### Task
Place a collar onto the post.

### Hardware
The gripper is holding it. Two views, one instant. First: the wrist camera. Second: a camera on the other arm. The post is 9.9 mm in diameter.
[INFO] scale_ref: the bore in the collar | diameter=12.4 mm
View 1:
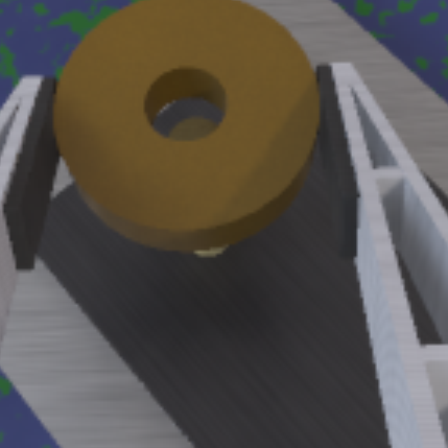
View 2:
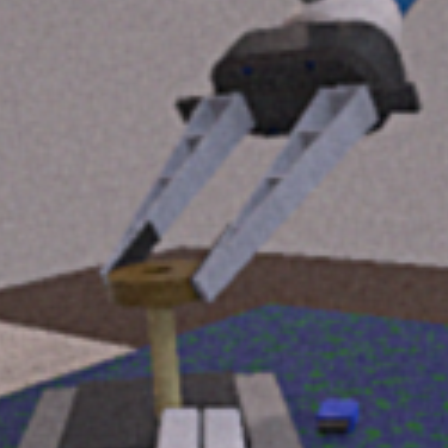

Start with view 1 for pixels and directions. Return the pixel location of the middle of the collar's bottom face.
(190, 132)
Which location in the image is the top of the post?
(196, 144)
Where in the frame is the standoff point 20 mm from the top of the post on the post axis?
(188, 88)
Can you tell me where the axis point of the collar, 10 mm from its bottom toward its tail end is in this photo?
(185, 103)
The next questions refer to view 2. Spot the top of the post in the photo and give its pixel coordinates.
(159, 307)
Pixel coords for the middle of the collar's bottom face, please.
(160, 295)
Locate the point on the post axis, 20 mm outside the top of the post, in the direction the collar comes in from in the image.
(155, 257)
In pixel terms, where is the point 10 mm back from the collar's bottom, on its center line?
(157, 270)
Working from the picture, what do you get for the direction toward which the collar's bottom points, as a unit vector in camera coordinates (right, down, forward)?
[0.08, 0.96, 0.25]
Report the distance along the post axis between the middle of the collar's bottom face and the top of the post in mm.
5 mm
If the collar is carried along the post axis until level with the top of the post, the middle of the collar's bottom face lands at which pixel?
(161, 307)
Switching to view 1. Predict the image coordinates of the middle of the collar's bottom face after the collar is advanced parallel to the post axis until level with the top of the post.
(191, 144)
